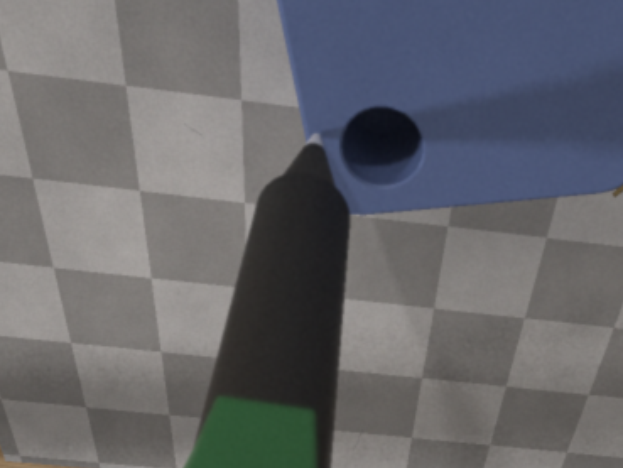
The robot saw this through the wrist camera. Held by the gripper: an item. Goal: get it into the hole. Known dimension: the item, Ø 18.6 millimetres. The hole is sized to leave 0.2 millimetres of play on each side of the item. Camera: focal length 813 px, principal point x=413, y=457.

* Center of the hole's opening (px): x=382, y=148
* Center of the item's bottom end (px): x=316, y=137
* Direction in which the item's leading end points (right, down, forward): [-0.02, -0.70, 0.72]
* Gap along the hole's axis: 1.1 mm
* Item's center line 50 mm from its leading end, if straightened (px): x=292, y=257
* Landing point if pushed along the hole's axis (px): x=317, y=135

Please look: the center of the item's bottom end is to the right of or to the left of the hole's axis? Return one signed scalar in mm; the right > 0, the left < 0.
-15.5

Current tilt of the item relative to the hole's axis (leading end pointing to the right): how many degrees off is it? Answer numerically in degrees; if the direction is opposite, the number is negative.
-1

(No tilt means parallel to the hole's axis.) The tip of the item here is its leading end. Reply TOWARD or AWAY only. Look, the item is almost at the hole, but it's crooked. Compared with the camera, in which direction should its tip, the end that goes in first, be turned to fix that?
TOWARD

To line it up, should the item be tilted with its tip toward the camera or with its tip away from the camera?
Tilt it 3° with its tip toward the camera.
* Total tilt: 3°
